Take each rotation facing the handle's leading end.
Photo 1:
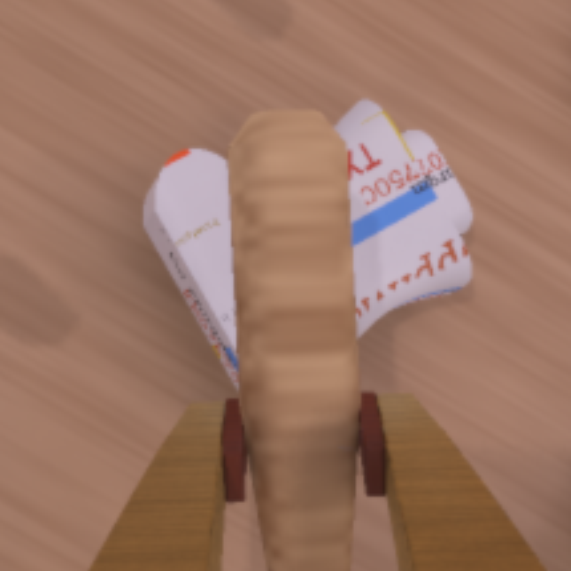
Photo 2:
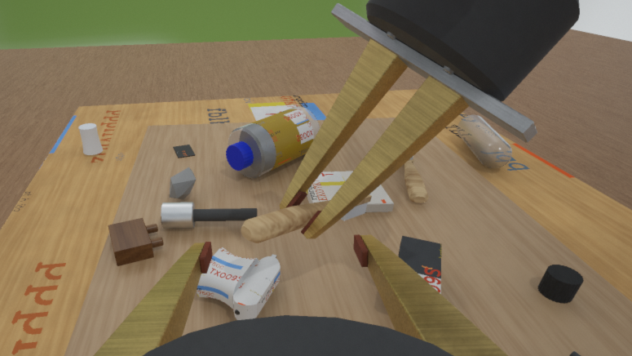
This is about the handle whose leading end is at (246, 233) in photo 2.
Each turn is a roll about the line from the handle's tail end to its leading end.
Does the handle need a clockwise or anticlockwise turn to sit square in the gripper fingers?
Clockwise
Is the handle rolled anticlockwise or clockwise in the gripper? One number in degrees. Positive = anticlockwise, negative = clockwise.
+17
